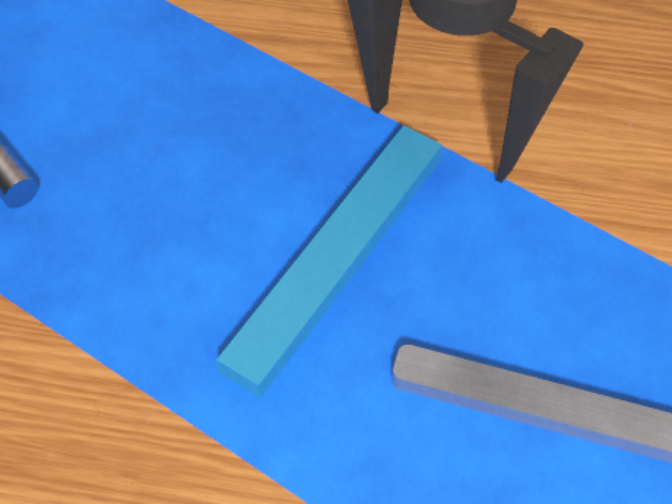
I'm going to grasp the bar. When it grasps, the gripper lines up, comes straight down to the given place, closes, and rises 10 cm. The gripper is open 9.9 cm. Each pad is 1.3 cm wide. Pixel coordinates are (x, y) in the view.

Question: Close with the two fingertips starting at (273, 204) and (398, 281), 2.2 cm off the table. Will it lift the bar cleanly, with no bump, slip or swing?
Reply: No.
